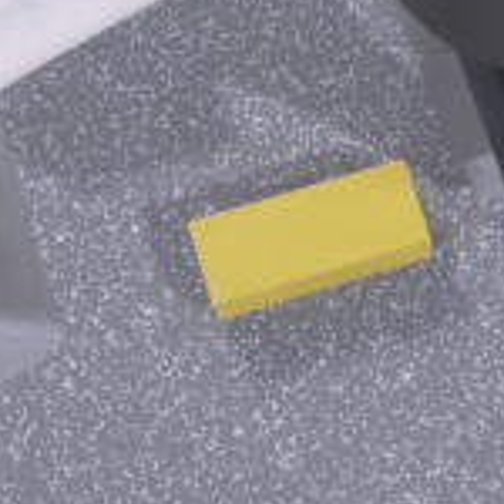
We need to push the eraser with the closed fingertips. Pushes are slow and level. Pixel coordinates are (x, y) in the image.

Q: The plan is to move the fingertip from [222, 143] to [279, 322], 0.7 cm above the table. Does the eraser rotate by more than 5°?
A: Yes.
